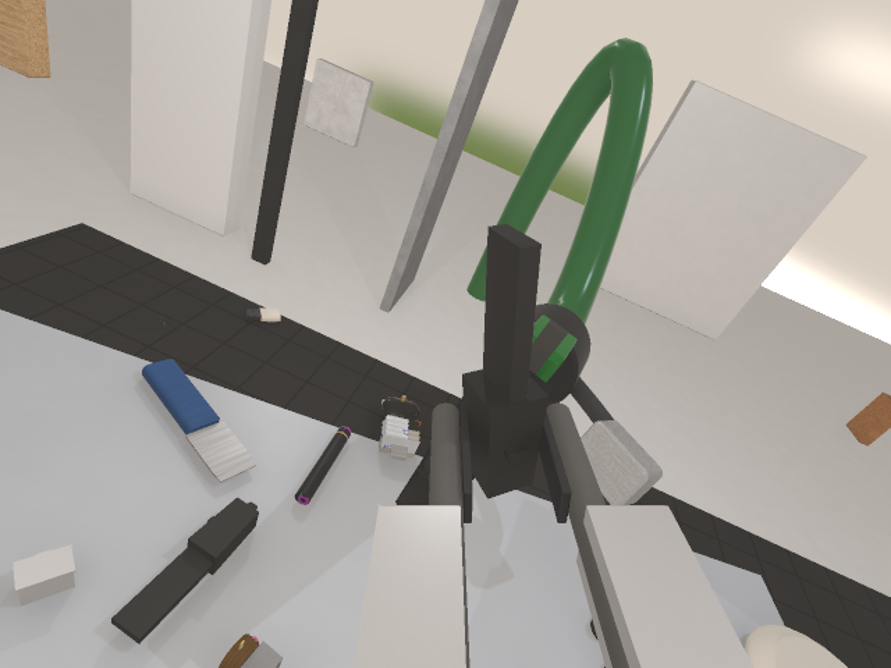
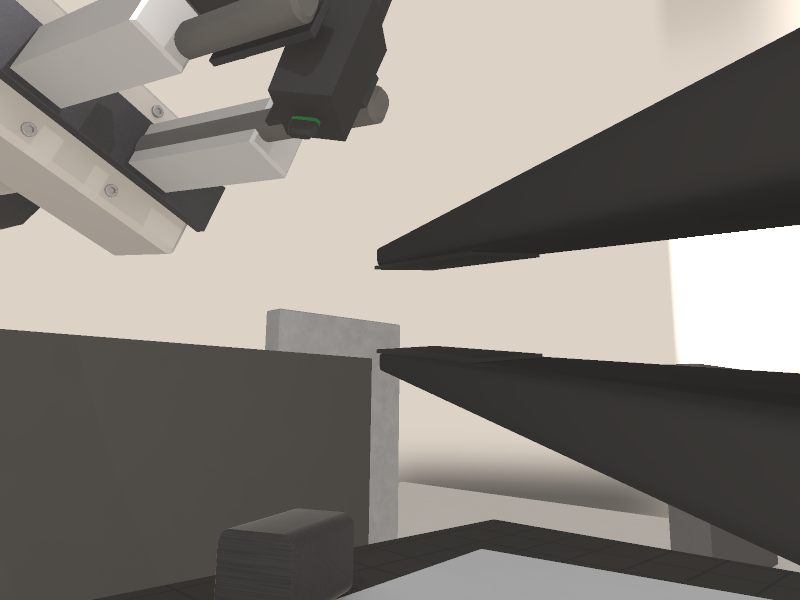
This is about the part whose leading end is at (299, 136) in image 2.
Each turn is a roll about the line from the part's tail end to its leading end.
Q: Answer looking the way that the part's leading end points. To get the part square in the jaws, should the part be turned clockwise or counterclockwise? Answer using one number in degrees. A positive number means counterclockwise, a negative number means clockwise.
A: -22
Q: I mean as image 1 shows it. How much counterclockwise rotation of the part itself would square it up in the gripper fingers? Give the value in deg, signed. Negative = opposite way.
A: -22
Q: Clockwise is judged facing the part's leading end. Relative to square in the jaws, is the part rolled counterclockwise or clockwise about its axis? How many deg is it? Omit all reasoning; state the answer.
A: clockwise, 22°
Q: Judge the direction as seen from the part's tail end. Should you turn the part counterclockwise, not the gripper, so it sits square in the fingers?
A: no
